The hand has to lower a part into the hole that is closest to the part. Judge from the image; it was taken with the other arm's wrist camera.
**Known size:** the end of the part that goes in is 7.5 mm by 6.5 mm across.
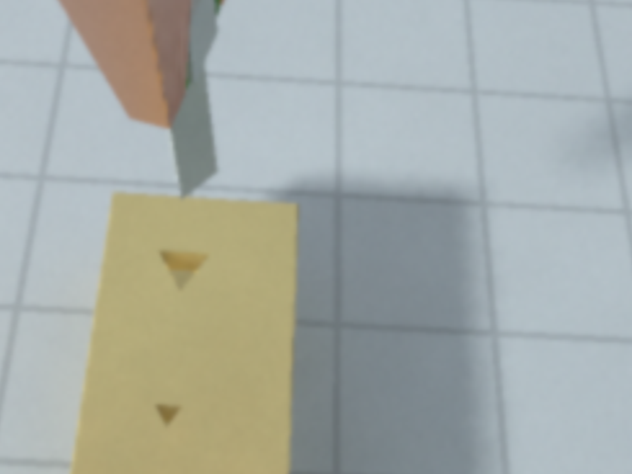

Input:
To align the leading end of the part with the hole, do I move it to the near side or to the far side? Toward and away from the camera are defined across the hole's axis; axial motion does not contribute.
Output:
Far side
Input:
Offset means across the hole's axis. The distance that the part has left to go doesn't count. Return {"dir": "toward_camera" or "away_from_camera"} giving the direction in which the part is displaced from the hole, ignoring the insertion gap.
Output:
{"dir": "toward_camera"}
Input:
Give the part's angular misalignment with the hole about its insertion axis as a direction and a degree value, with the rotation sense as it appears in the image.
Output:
clockwise 14 deg
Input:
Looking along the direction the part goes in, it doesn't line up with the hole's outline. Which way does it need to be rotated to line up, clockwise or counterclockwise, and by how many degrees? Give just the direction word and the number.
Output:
counterclockwise 14
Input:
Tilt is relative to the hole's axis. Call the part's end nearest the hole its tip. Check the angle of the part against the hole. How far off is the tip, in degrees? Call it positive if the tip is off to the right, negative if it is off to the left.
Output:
+6°
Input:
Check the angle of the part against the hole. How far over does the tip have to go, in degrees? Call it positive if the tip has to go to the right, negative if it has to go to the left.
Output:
-6°
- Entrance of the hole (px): (183, 264)
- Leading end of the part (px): (190, 178)
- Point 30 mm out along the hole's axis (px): (184, 160)
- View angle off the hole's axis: 32 deg
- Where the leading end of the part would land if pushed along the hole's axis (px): (188, 272)
